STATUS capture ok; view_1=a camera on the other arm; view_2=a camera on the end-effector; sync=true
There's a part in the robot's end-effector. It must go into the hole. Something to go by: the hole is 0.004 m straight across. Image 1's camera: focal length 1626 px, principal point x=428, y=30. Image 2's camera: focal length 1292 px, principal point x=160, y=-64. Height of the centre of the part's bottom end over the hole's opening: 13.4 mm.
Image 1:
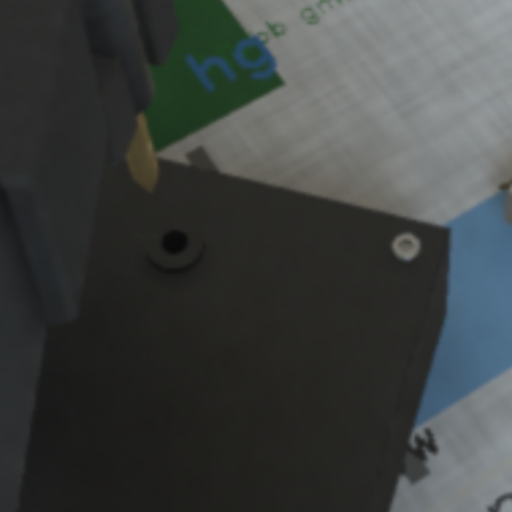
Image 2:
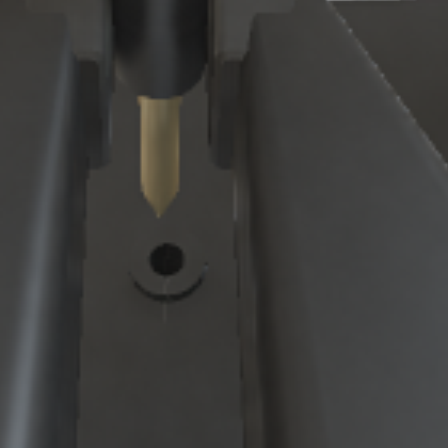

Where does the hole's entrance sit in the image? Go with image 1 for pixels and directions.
x=174, y=242
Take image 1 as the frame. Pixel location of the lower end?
x=150, y=191
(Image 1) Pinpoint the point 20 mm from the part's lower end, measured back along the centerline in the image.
x=129, y=117
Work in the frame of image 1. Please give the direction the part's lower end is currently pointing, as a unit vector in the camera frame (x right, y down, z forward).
[0.00, 0.55, 0.83]
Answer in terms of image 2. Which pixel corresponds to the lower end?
x=159, y=214
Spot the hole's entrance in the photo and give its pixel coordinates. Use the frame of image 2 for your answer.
x=167, y=259
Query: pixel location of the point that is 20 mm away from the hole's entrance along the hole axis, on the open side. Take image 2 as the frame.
x=157, y=162
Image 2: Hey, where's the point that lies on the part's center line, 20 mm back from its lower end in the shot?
x=159, y=101
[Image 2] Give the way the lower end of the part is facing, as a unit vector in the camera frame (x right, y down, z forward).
[0.00, 0.67, 0.74]
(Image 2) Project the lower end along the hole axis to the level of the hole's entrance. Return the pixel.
x=166, y=276
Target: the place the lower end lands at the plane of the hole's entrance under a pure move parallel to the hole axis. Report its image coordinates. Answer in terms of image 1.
x=161, y=238
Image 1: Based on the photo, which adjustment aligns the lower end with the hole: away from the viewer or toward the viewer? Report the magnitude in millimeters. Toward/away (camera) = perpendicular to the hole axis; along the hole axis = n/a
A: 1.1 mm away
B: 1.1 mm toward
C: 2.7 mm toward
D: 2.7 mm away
B
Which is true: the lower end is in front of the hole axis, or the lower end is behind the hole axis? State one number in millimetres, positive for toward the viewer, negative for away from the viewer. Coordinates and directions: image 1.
-1.1
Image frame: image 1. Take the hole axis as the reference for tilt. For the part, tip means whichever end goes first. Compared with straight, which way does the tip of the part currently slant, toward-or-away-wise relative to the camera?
Away from the camera
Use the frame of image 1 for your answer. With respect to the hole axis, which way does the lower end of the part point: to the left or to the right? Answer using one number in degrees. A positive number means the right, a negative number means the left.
2
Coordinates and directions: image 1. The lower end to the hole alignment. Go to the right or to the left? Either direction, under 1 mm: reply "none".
Right
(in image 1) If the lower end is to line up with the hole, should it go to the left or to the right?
Right
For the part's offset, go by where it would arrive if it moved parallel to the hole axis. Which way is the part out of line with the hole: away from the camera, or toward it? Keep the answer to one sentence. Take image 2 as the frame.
It is out of line toward the camera.
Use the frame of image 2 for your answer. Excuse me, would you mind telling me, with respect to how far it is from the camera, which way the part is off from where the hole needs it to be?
Too near the camera
